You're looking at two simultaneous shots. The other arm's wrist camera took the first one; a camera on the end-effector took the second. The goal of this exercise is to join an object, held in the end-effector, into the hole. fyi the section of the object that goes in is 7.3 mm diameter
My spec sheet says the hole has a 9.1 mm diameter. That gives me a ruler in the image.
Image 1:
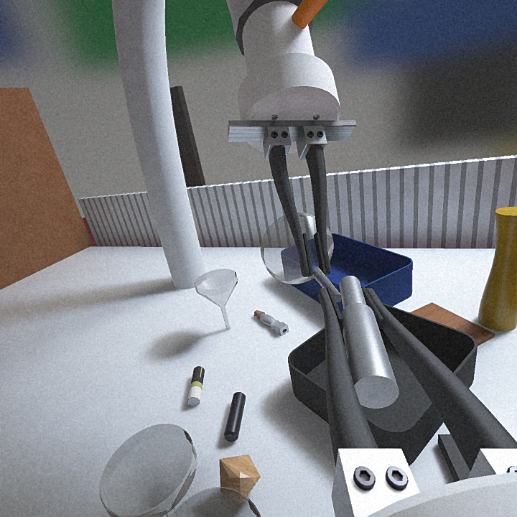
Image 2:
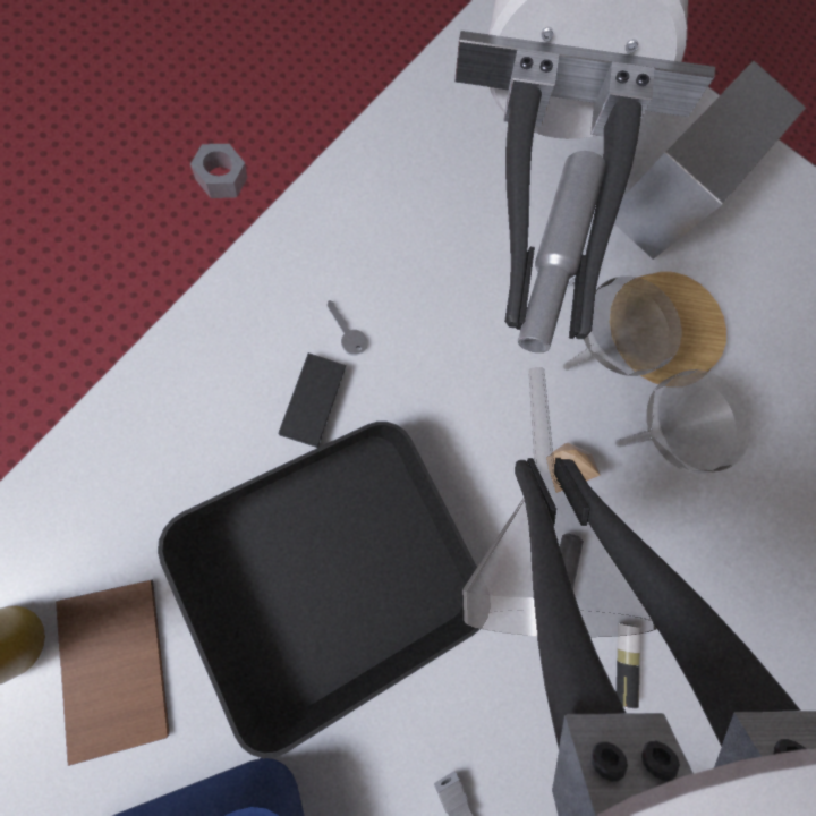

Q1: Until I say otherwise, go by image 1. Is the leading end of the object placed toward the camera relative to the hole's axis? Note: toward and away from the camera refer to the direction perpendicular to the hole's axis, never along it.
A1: no
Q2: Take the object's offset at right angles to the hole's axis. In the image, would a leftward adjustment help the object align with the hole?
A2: No
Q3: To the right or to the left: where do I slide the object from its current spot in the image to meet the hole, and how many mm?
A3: To the right, 8 mm
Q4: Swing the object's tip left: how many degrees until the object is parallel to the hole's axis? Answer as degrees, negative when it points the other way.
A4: 19
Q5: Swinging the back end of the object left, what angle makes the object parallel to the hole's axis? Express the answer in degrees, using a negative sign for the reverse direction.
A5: -19
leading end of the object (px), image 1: [338, 298]
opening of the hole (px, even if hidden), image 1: [349, 284]
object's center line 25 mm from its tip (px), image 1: [322, 280]
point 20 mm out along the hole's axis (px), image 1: [345, 269]
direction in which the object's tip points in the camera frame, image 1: [0.20, 0.39, -0.90]
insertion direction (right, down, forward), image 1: [-0.14, 0.41, -0.90]
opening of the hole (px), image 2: [533, 345]
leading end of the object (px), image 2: [536, 369]
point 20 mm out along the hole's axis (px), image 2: [518, 396]
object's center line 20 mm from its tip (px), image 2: [540, 421]
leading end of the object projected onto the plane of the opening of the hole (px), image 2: [538, 362]
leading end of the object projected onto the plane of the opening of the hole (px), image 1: [338, 301]
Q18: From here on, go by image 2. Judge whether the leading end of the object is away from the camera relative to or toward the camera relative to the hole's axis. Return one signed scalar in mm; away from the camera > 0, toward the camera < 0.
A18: 13
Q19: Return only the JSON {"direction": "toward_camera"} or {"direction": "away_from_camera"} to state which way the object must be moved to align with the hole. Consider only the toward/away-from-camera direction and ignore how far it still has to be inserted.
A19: {"direction": "toward_camera"}
